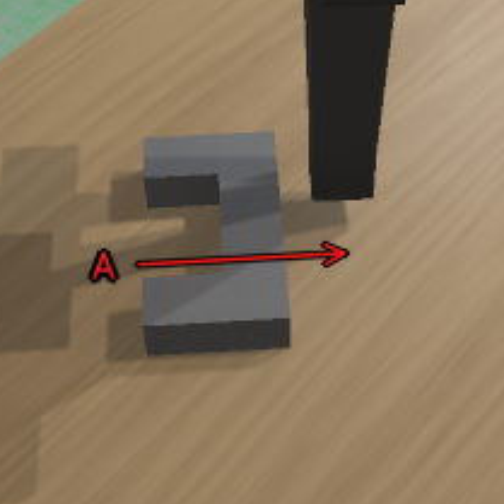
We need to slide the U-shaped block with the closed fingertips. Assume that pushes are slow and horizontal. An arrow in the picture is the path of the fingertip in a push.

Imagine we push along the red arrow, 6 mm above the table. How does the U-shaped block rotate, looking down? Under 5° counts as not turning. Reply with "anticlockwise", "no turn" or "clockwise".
anticlockwise
